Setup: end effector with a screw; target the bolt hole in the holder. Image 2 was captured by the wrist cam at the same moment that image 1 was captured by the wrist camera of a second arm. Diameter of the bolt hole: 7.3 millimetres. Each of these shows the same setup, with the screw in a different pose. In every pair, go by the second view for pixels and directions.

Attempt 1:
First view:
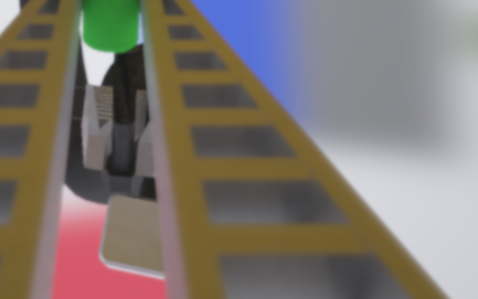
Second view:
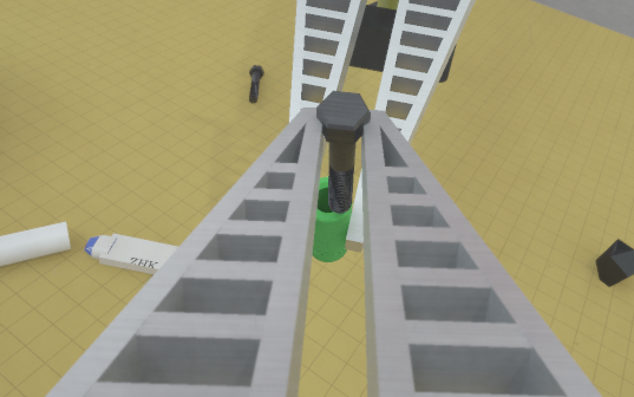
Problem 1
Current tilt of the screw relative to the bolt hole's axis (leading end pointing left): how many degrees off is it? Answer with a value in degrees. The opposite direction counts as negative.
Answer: 0
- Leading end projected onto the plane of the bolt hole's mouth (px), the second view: (339, 208)

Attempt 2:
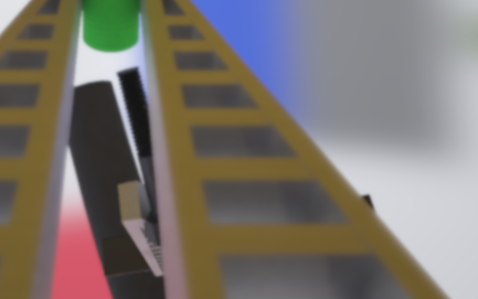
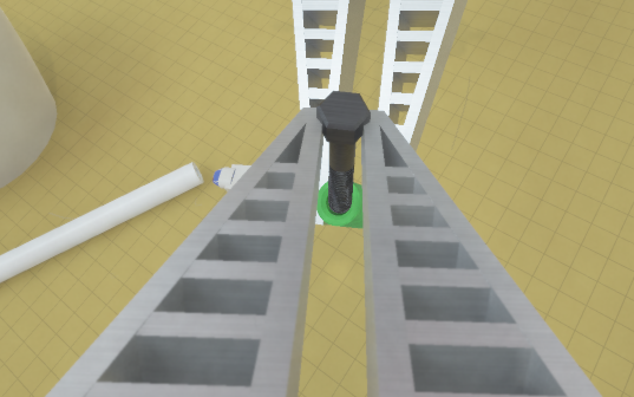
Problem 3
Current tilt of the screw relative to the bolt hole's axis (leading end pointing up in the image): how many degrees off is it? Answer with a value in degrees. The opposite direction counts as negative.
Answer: -28
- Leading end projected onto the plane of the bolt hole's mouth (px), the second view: (350, 205)

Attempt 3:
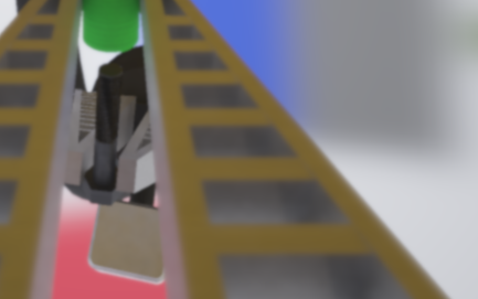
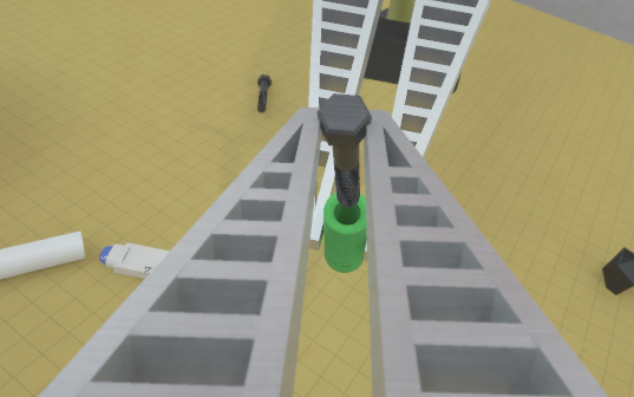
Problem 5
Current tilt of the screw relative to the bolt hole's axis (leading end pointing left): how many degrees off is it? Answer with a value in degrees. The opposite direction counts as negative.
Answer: -3
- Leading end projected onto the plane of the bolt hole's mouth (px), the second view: (347, 210)

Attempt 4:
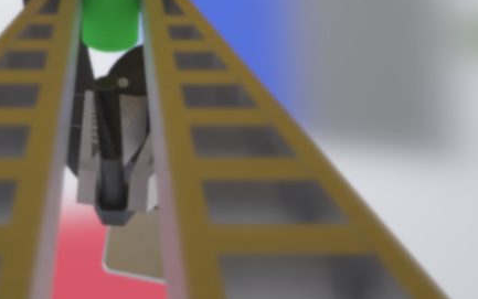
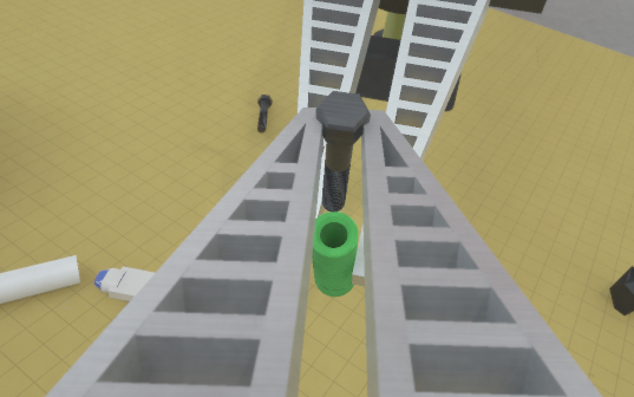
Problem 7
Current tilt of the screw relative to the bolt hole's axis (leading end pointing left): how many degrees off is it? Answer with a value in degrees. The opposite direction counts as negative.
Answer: 4
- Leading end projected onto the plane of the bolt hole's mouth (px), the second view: (333, 217)
